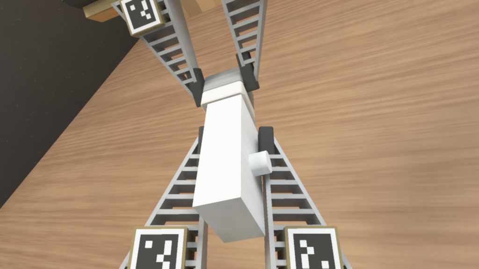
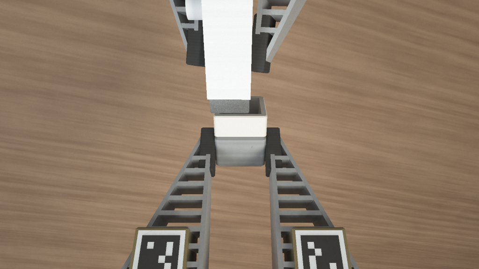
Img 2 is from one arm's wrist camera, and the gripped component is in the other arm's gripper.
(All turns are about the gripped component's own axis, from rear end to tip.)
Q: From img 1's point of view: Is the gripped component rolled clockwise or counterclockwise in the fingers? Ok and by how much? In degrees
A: 21° counterclockwise
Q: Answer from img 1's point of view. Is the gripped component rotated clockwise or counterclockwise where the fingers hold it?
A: Counterclockwise
